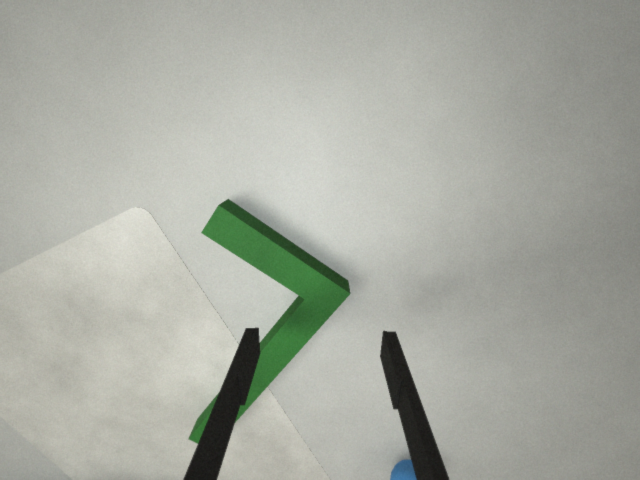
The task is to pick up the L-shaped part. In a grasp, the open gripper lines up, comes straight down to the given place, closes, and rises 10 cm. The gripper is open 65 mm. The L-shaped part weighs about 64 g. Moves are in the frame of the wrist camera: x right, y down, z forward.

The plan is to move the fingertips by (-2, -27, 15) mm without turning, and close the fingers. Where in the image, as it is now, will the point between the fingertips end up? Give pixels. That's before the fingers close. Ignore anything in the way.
(317, 286)

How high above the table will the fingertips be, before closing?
11 mm

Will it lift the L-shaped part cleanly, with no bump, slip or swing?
Yes
